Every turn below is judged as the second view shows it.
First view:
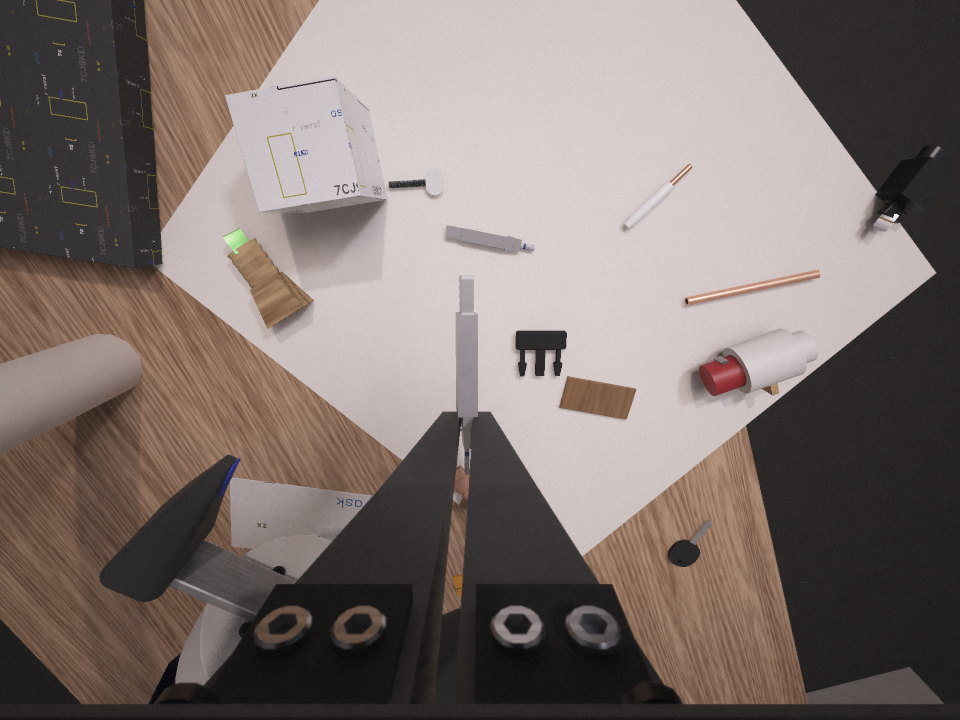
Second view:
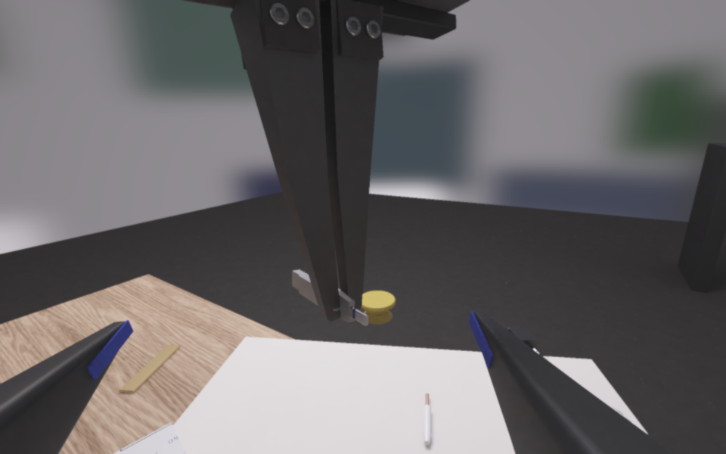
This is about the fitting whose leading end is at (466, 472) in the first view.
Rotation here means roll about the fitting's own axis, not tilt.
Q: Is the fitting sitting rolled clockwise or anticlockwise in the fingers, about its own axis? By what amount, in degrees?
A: 7 degrees clockwise
